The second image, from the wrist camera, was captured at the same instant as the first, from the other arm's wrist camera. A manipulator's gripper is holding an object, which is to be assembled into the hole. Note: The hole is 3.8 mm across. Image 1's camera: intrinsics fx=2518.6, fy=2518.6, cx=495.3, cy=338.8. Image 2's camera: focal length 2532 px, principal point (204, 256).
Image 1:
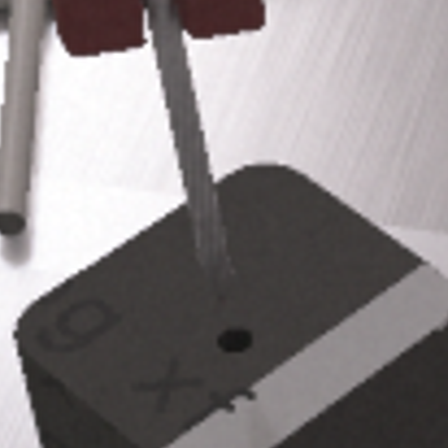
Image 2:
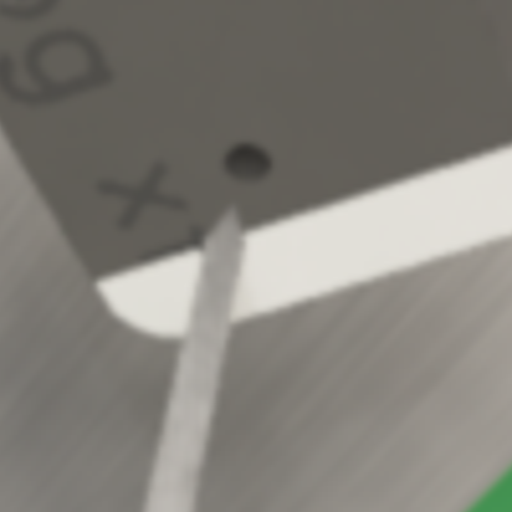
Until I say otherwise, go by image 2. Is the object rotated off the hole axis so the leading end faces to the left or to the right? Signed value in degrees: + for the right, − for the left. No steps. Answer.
+2
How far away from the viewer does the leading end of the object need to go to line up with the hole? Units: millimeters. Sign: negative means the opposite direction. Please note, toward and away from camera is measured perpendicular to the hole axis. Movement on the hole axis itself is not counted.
-0.1
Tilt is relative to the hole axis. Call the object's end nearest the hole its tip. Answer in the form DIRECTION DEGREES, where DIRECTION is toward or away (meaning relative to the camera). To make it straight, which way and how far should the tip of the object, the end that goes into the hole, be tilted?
away 2
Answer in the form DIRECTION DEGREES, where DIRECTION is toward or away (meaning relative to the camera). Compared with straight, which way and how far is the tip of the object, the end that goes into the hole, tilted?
toward 2
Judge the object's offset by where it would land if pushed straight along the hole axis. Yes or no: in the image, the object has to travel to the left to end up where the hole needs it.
No
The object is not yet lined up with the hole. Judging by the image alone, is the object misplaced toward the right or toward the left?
Toward the left
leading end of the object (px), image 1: (223, 301)
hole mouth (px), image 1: (235, 340)
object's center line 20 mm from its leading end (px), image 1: (195, 171)
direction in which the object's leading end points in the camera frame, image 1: [0.06, 0.64, 0.77]
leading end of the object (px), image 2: (232, 209)
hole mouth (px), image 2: (247, 163)
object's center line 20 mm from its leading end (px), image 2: (196, 377)
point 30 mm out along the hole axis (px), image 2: (213, 402)
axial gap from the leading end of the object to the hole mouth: 6.4 mm
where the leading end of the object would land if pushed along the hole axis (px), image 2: (239, 163)
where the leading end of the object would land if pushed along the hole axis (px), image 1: (229, 342)
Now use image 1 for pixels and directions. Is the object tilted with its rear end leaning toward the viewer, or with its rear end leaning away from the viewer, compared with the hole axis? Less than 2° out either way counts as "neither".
toward
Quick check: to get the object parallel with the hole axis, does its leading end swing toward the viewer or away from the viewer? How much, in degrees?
toward, 3°
